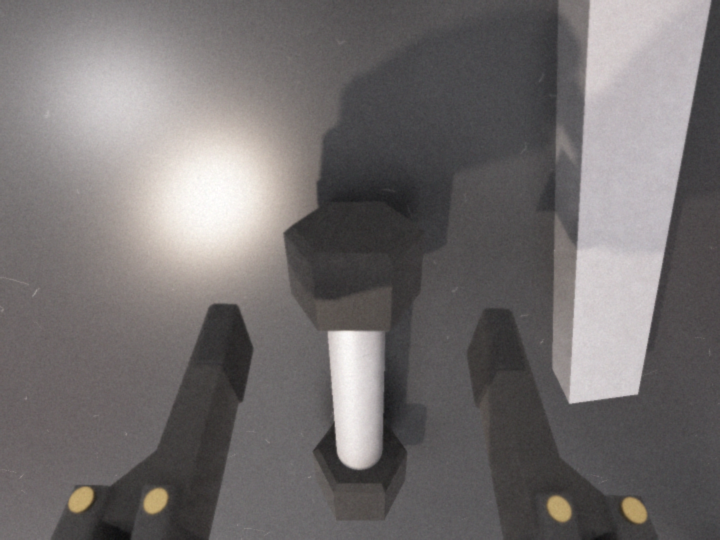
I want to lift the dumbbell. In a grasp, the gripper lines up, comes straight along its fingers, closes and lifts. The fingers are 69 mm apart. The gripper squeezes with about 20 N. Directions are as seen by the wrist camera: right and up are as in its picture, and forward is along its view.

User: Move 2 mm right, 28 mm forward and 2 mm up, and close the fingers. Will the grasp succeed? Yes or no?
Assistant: No
